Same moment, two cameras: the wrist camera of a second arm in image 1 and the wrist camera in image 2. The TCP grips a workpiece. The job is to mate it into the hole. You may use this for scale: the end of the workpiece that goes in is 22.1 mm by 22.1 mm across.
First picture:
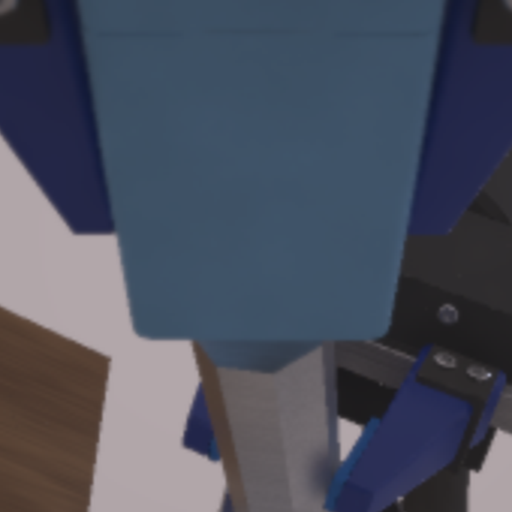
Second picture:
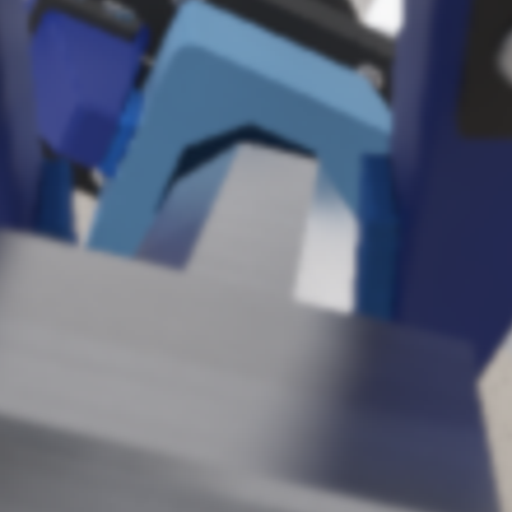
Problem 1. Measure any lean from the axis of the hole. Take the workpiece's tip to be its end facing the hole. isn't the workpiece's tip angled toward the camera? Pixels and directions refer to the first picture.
no
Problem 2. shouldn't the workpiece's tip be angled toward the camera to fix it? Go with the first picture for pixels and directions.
yes
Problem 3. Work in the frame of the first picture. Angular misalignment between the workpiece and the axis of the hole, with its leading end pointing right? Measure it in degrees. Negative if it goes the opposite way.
-5
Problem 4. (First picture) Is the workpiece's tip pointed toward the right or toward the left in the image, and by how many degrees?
Toward the left, 5°
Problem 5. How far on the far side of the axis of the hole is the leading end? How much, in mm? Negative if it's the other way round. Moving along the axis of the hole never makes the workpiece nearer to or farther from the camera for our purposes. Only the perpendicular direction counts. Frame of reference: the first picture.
1.8
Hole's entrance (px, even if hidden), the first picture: (260,237)
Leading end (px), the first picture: (259,314)
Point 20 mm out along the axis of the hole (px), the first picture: (260,316)
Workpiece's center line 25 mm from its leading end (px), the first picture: (272,396)
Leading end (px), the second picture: (258,241)
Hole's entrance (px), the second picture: (246,212)
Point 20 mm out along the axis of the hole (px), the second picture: (250,249)
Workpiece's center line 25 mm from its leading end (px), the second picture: (241,299)
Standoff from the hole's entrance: 22.3 mm
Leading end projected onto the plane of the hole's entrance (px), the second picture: (253,200)
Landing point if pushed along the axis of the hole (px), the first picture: (259,228)
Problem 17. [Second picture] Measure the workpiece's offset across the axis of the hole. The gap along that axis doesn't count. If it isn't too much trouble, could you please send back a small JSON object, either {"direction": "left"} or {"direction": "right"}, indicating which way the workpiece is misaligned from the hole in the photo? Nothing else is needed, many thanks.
{"direction": "right"}
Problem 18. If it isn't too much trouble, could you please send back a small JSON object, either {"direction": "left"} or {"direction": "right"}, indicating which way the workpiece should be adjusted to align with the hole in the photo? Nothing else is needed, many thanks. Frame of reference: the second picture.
{"direction": "left"}
